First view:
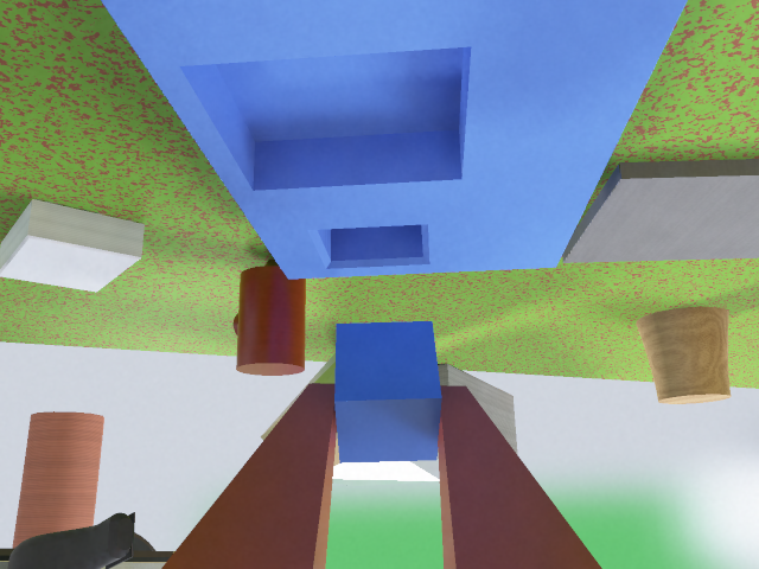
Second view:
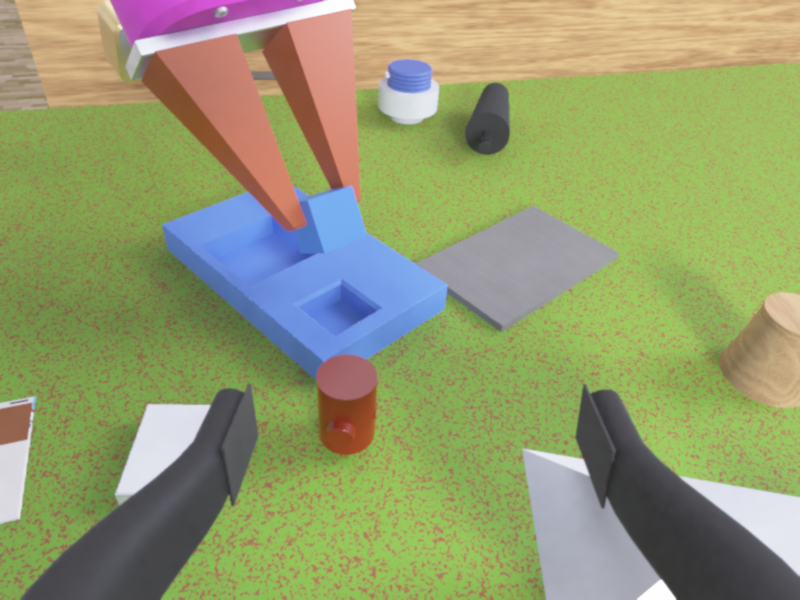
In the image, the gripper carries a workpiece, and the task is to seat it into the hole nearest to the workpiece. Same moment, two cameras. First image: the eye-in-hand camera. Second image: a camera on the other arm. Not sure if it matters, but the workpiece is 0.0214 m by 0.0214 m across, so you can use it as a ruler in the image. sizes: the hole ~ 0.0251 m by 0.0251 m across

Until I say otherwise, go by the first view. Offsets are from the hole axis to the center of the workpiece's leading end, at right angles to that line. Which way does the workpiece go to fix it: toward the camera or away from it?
Away from the camera, 6 mm.
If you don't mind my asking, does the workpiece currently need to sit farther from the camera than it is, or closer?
farther
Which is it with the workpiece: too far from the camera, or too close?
Too close to the camera, 6 mm.
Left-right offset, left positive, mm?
-2 mm
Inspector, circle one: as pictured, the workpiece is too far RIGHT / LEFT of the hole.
Right
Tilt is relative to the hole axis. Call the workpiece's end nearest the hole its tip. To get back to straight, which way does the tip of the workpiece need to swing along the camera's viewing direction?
Toward the camera
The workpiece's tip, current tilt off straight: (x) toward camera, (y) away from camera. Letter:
y
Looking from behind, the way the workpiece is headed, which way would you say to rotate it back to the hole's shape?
Counterclockwise.
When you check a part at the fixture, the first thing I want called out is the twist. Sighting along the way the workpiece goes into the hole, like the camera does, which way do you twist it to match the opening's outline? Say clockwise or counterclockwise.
counterclockwise
